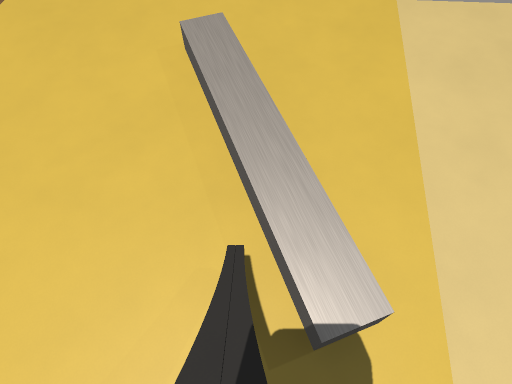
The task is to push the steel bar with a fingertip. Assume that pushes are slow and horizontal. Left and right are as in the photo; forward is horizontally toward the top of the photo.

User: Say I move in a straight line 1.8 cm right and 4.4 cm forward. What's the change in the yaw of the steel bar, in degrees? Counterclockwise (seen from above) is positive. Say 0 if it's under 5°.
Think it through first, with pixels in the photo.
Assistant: The push goes from (236, 252) to (269, 182).
In the photo, it goes mostly up.
The center of mass is at (256, 138).
The push's line passes right of the center of mass.
Pushing up, right of the center of mass, turns it counterclockwise.
Answer: 7

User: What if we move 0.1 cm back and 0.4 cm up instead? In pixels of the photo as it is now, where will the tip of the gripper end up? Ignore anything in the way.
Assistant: (235, 249)

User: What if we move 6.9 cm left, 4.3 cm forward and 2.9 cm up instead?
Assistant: (102, 152)

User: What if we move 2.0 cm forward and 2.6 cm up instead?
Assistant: (234, 194)
